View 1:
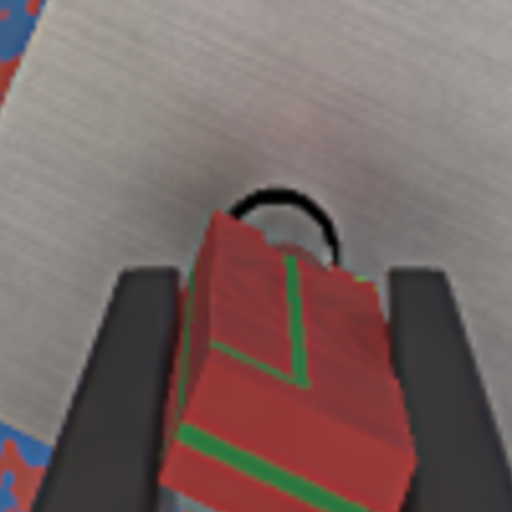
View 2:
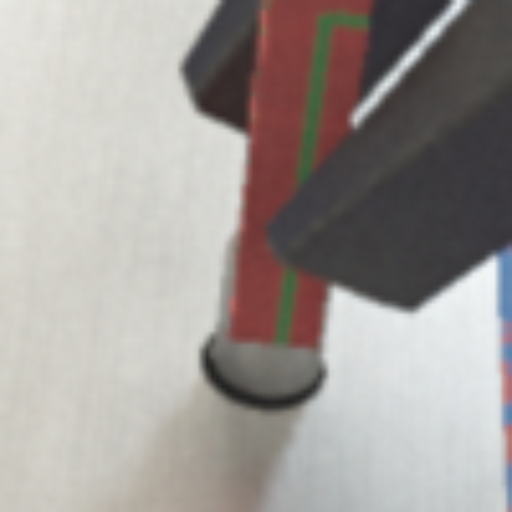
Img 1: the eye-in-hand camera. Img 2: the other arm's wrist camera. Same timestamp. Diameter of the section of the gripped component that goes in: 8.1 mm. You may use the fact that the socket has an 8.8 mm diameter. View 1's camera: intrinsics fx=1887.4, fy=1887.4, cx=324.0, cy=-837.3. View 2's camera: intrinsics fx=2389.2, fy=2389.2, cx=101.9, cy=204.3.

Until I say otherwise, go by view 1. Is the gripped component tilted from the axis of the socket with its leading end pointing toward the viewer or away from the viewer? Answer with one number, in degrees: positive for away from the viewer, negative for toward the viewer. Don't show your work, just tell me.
1
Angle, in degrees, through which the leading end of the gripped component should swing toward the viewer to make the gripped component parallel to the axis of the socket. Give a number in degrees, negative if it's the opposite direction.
1
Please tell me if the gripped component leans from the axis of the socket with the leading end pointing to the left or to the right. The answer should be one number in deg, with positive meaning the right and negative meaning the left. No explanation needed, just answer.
-2
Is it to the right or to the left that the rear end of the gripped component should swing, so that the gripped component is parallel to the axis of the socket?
left
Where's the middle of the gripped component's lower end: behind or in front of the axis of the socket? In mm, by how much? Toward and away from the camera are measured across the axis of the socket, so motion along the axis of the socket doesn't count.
0.3 mm behind
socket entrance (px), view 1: [276, 257]
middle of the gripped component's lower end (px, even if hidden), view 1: [276, 263]
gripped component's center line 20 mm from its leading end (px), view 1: [281, 355]
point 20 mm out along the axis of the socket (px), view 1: [269, 356]
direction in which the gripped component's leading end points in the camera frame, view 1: [-0.04, 0.27, 0.96]
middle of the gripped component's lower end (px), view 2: [267, 361]
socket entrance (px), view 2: [263, 364]
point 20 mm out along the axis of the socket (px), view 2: [301, 159]
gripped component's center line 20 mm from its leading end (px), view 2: [295, 148]
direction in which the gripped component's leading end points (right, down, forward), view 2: [-0.05, 0.77, 0.63]
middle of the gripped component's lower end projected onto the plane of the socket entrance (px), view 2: [266, 364]
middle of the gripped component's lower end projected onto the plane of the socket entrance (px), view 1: [276, 261]
